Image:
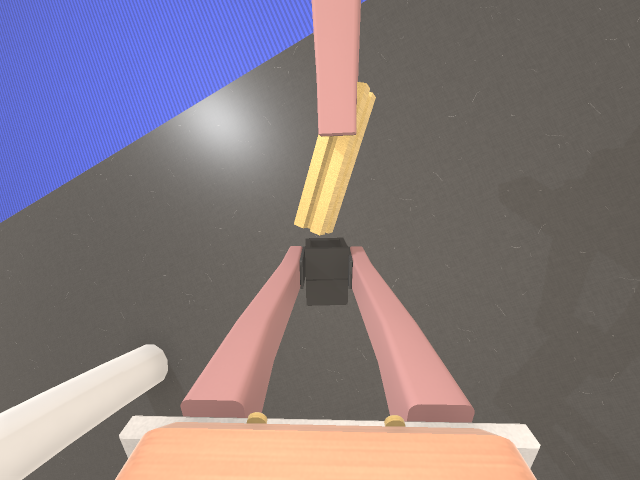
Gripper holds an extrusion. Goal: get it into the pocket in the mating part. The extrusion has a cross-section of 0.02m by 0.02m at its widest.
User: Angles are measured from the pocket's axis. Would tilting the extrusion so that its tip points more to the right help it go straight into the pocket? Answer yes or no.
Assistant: yes
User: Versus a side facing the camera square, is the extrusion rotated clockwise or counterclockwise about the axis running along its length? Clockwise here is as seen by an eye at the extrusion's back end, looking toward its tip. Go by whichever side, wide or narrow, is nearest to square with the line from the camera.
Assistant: clockwise
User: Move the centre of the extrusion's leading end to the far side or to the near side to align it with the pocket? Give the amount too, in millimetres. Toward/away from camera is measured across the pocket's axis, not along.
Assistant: Hard to tell from this view: probably between 4 mm to the near side and 7 mm to the far side. A closer look or another angle would help.
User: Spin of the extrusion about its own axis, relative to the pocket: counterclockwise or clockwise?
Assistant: clockwise
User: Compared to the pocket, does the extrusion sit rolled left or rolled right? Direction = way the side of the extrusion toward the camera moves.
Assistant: left
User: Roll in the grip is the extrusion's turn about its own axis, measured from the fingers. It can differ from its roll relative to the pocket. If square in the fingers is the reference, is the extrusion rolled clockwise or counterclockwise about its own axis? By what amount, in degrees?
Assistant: 19.3° clockwise
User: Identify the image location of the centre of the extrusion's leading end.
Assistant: x=313, y=228
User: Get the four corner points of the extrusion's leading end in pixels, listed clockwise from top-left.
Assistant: x=293, y=224, x=308, y=222, x=332, y=232, x=319, y=235
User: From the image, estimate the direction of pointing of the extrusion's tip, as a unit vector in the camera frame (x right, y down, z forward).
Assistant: [-0.29, 0.92, 0.27]
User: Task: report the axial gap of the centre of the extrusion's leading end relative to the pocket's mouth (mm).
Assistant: 11
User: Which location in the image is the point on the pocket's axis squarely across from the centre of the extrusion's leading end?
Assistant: x=325, y=227
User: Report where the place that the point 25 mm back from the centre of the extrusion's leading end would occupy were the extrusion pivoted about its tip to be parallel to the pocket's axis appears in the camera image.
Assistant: x=313, y=190
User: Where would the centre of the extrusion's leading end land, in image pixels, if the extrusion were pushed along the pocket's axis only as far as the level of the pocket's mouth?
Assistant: x=313, y=244
